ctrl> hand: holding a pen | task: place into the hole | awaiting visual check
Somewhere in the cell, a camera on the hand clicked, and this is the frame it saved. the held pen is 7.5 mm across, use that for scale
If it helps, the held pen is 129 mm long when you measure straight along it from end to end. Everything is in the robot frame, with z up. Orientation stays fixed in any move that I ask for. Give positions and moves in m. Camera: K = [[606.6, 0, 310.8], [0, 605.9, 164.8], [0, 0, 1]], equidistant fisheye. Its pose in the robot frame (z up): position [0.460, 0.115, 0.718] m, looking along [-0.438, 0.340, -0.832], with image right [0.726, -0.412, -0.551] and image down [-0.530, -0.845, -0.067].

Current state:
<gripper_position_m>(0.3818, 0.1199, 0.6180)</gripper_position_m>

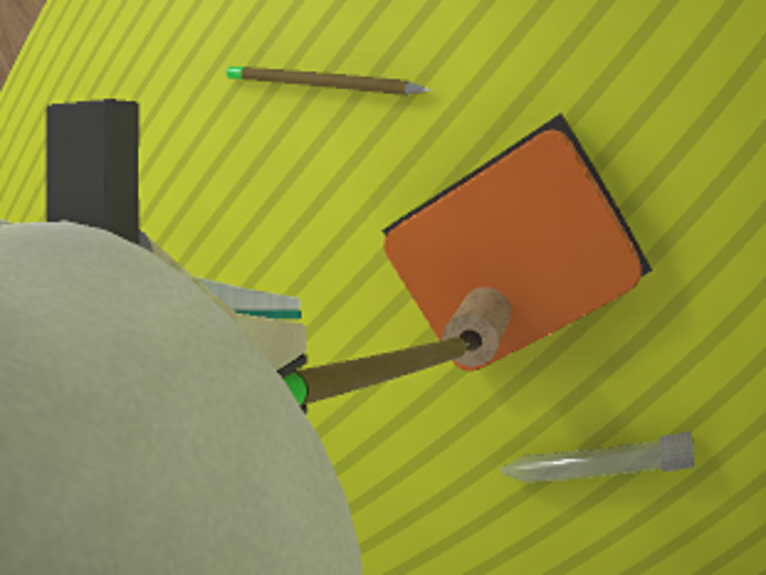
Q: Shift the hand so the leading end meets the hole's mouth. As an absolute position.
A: (0.3826, 0.1206, 0.6154)
